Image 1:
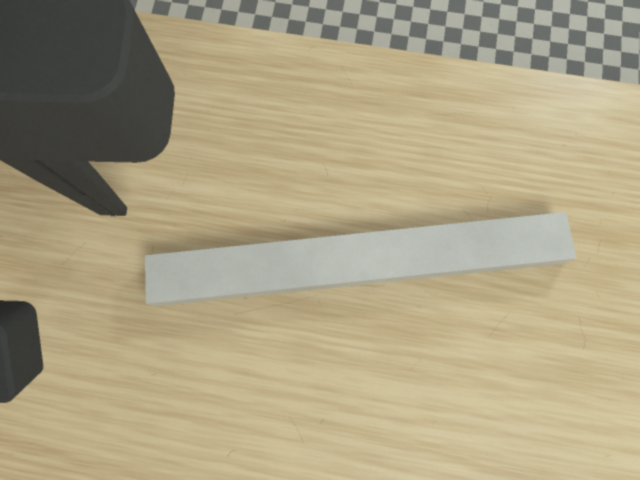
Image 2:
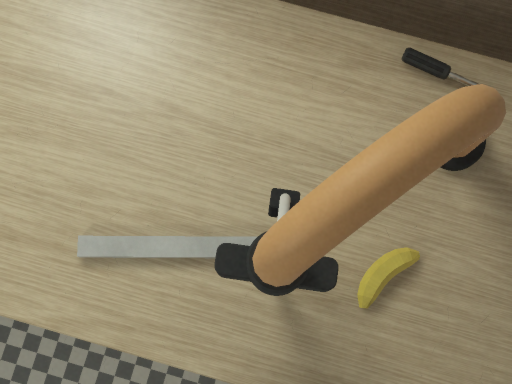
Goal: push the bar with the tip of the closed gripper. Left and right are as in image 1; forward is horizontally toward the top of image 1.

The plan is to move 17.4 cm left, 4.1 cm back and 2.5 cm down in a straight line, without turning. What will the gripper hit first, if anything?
The banana
